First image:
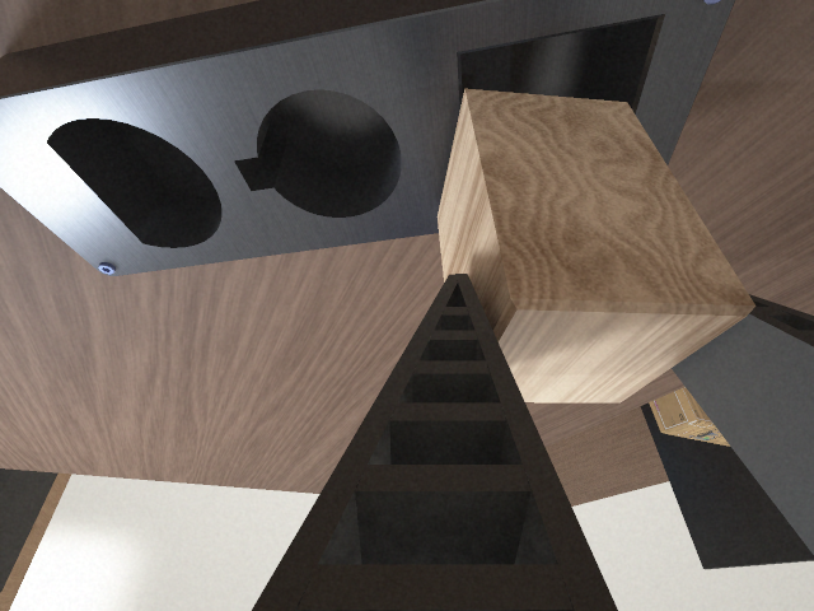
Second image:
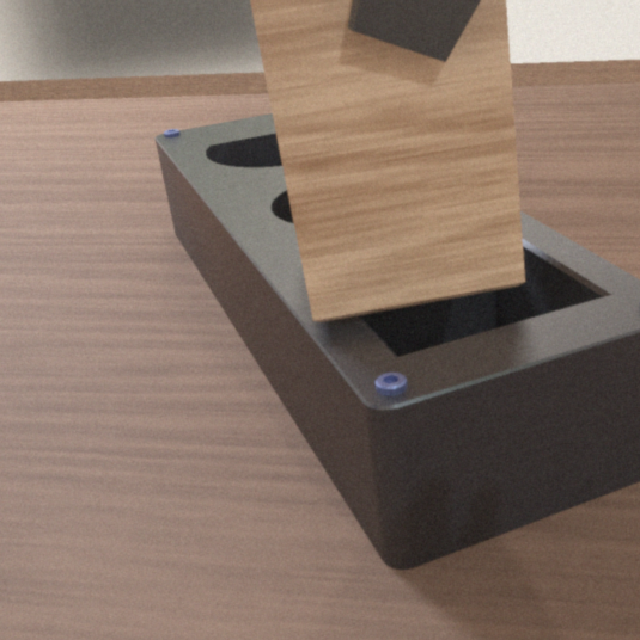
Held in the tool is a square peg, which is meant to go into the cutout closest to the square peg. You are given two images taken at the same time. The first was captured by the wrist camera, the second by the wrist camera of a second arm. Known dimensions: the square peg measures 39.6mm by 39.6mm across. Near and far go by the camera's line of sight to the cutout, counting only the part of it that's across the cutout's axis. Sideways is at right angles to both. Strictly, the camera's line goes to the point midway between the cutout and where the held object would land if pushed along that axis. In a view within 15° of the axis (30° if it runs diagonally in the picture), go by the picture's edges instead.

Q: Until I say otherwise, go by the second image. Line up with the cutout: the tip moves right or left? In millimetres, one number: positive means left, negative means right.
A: -9.8
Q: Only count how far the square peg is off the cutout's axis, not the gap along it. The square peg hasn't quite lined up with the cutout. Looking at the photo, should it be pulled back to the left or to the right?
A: It should be pulled back to the right.
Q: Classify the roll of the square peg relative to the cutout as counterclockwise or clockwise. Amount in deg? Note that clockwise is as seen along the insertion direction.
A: clockwise, 15°
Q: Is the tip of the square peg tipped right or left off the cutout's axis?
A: right
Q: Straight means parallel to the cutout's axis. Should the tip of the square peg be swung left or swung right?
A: It should be swung left.
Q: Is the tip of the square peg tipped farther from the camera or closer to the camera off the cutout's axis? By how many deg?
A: farther, 1°
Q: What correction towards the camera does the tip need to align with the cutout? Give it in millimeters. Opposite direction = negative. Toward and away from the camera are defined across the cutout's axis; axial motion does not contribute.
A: 3.6
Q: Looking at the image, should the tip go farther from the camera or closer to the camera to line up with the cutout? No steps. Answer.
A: closer
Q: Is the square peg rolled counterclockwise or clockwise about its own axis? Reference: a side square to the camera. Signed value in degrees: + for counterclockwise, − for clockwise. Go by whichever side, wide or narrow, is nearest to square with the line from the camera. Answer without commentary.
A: 6
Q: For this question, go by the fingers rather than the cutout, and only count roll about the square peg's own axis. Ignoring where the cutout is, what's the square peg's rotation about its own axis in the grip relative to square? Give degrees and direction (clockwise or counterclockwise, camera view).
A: 6° clockwise
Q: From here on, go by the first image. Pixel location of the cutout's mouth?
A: (546, 128)
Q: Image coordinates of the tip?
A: (519, 164)
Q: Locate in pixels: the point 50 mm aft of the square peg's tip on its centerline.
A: (565, 316)
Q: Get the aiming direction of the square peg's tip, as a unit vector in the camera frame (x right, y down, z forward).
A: [-0.03, -0.83, 0.56]
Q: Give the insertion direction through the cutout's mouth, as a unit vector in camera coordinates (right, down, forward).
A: [-0.02, -0.80, 0.60]
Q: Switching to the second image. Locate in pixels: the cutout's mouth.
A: (454, 280)
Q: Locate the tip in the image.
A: (404, 263)
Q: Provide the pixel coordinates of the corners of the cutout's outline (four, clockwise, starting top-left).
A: (318, 268), (495, 225), (605, 293), (399, 353)
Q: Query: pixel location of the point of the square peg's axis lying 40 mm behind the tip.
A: (376, 65)
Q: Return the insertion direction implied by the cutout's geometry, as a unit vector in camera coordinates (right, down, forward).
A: [0.07, 0.88, 0.46]
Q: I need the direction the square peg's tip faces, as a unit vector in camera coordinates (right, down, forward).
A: [0.11, 0.87, 0.48]
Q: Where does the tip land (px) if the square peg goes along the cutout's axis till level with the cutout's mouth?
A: (405, 277)
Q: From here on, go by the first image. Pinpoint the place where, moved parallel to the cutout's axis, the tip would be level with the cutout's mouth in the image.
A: (517, 158)
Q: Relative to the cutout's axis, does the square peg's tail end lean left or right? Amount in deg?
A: left, 1°
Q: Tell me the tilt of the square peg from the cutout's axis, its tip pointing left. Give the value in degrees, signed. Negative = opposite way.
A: -1
